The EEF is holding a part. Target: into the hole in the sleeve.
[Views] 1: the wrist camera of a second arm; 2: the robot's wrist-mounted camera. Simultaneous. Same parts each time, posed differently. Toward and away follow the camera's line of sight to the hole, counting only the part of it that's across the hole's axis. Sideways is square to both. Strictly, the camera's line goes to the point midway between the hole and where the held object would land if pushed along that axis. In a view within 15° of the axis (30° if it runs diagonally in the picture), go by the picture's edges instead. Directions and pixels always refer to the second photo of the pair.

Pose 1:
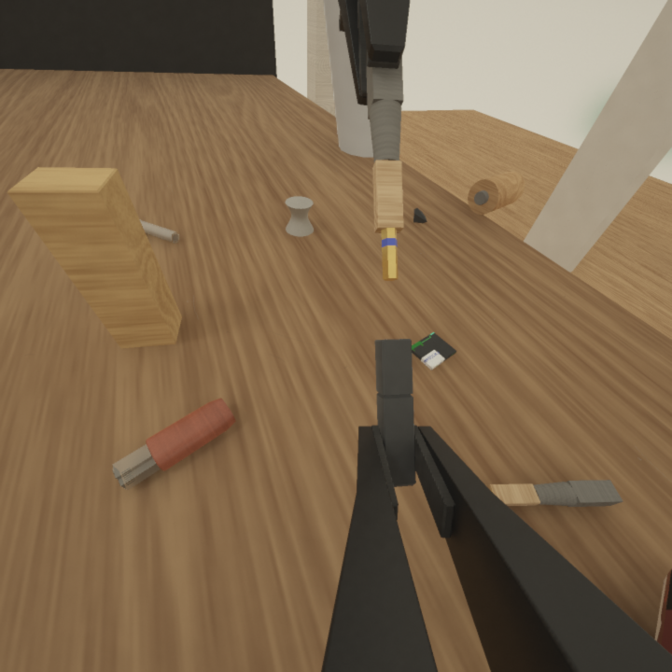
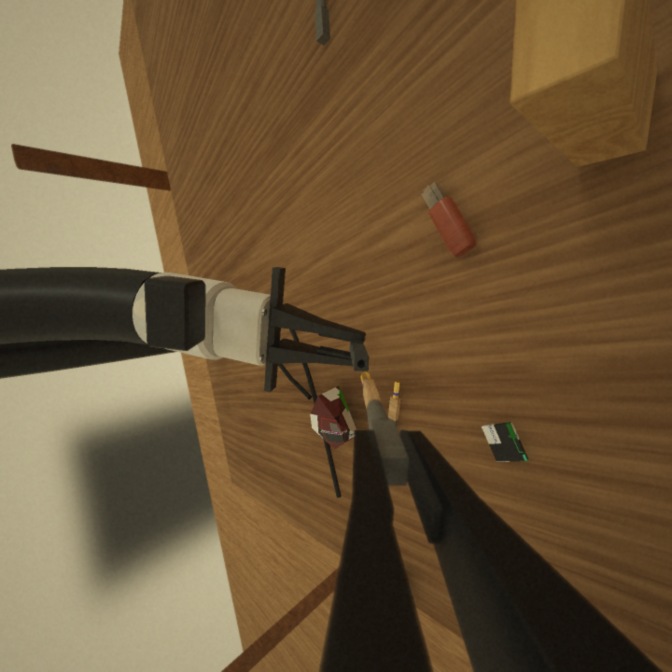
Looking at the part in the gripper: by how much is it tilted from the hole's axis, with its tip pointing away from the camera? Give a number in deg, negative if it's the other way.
0.0
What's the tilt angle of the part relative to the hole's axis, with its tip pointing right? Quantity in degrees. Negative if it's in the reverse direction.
0.0
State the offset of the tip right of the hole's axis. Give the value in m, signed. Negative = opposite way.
0.0000
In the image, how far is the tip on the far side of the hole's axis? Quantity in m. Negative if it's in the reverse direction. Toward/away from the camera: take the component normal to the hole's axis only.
0.0000
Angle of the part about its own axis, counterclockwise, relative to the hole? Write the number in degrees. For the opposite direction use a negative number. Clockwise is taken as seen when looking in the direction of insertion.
0.0

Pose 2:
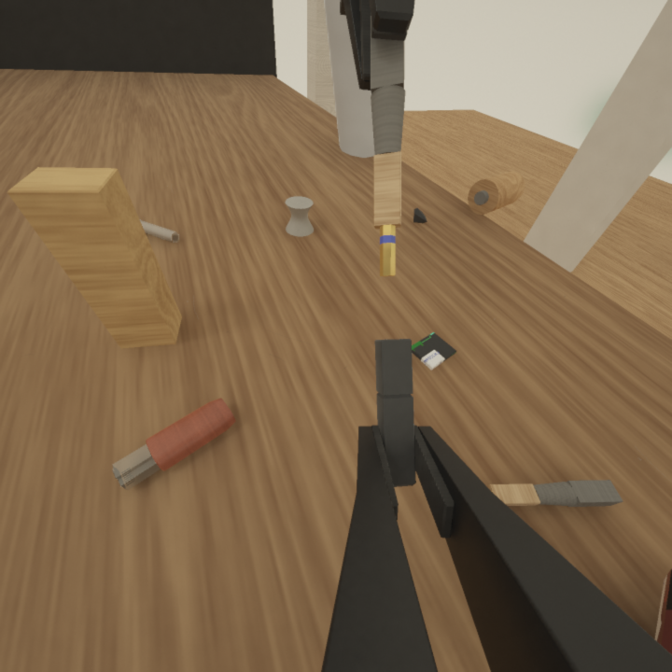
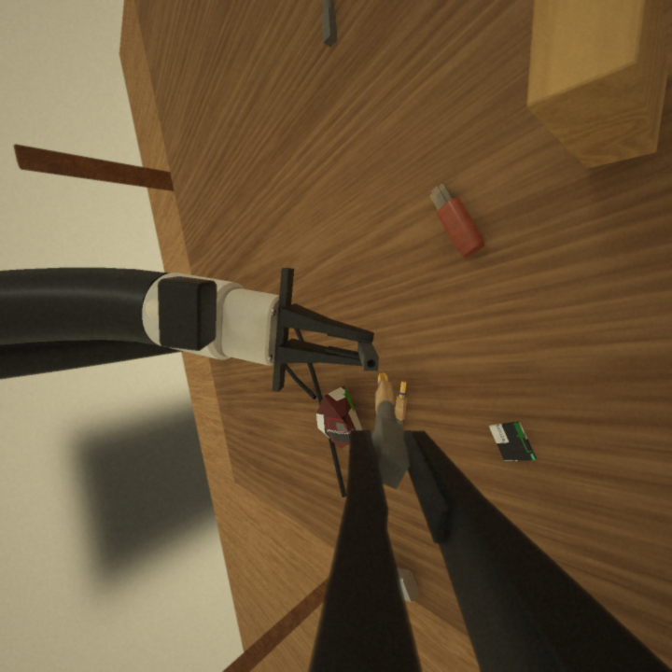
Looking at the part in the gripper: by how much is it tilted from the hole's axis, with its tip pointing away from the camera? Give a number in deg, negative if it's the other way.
3.5
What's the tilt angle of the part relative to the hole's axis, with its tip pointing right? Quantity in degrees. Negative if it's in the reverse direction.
7.2
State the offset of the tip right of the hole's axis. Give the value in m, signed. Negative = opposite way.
0.0031
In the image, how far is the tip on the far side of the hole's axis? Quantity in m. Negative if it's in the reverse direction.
0.0014
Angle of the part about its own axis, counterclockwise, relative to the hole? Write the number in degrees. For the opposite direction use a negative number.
-20.6

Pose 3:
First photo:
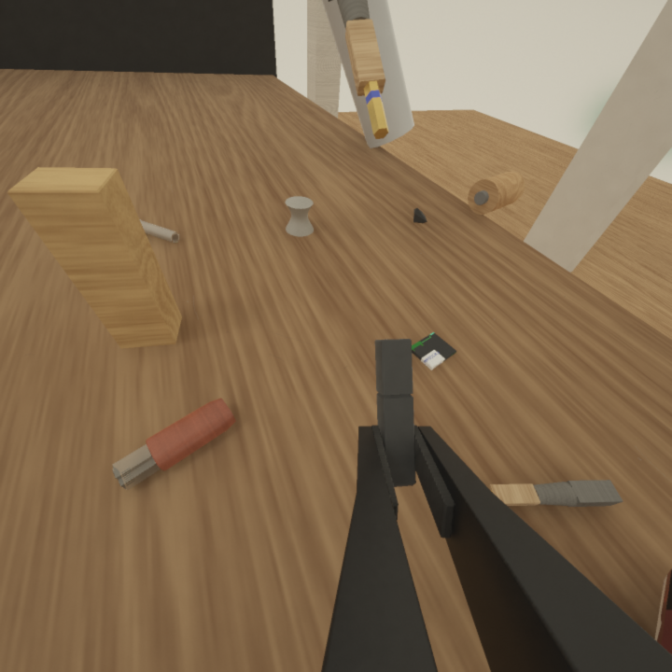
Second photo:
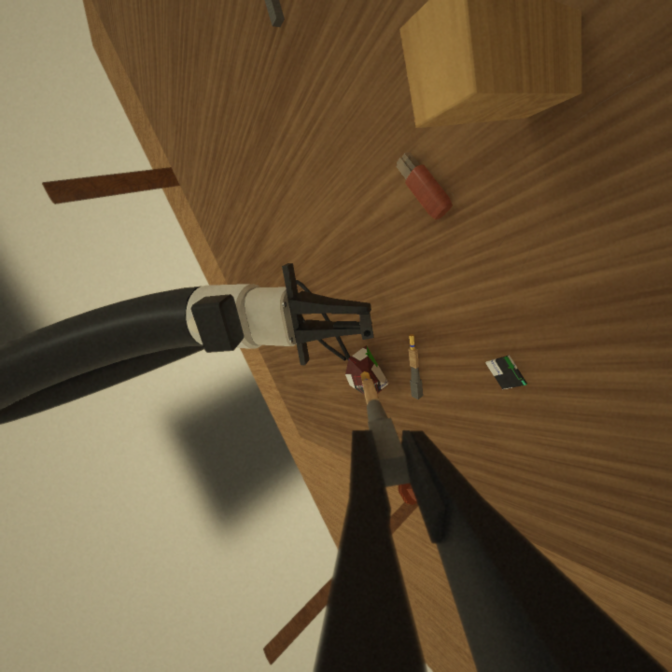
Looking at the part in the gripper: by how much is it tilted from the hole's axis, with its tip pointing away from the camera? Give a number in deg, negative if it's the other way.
8.8
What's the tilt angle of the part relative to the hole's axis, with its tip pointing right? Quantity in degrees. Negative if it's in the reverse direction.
-4.9
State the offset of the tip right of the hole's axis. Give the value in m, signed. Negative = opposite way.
-0.0038
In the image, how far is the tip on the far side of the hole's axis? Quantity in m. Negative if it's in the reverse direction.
-0.0022

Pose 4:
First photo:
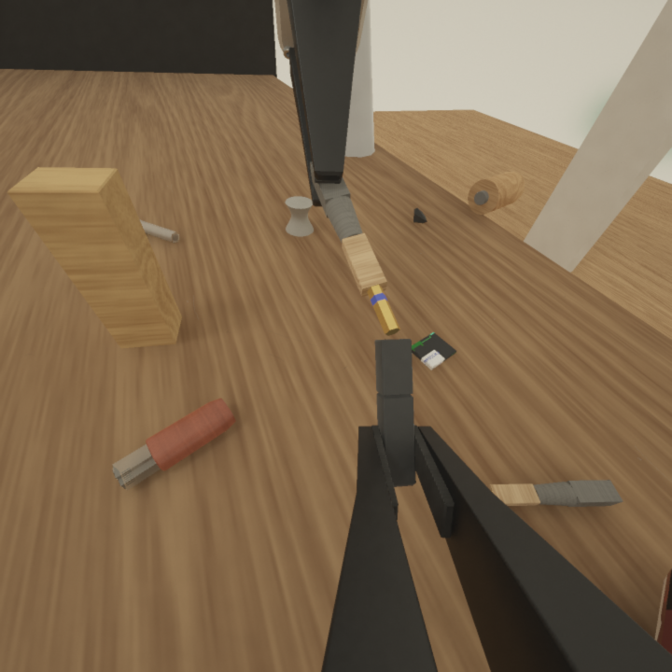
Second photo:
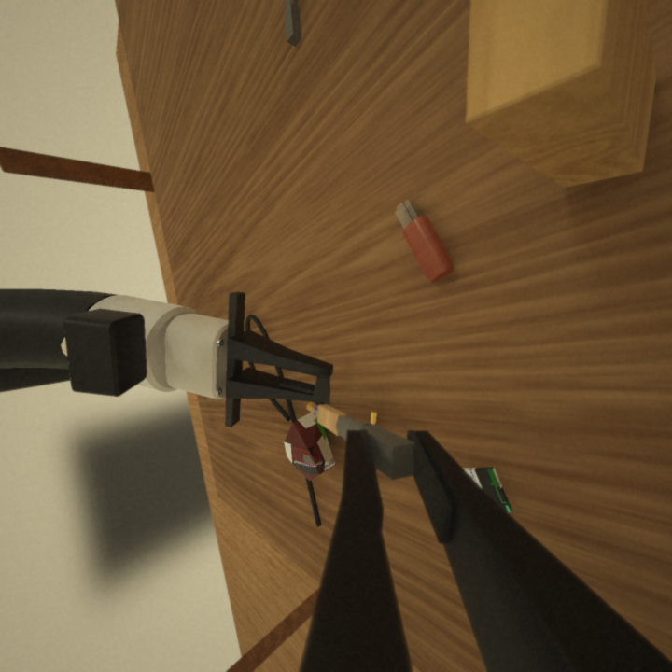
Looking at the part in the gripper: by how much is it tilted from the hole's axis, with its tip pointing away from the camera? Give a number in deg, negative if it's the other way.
16.7
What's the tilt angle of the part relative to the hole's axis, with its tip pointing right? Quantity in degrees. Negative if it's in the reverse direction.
-23.5
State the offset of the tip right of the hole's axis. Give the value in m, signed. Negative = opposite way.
-0.0060
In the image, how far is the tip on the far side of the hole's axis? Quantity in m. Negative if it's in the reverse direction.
-0.0011
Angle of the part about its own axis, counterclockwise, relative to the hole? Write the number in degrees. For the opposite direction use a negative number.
-4.6

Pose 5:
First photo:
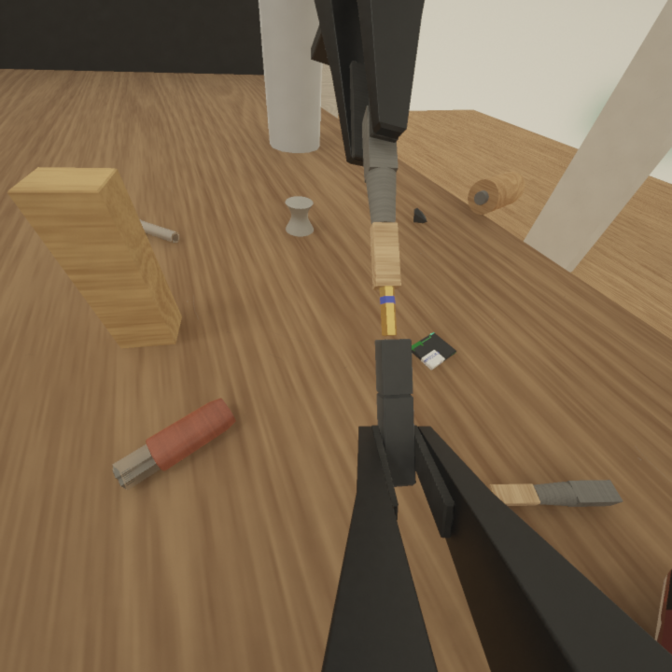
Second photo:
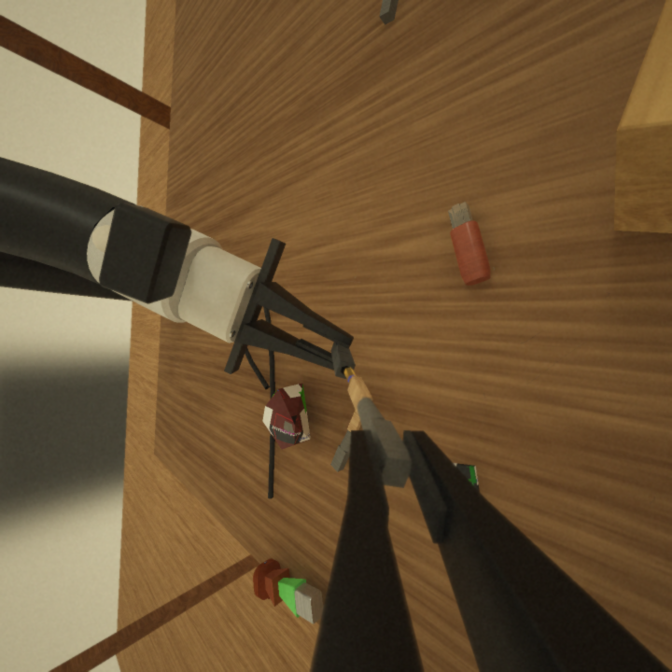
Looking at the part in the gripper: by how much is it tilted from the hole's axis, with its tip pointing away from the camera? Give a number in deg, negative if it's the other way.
-2.4
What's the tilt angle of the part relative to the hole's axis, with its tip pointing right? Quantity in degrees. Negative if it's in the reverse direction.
-3.7
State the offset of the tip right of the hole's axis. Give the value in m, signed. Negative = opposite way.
0.0016
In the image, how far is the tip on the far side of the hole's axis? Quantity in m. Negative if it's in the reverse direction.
0.0005
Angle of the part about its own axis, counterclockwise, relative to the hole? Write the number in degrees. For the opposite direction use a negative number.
0.9
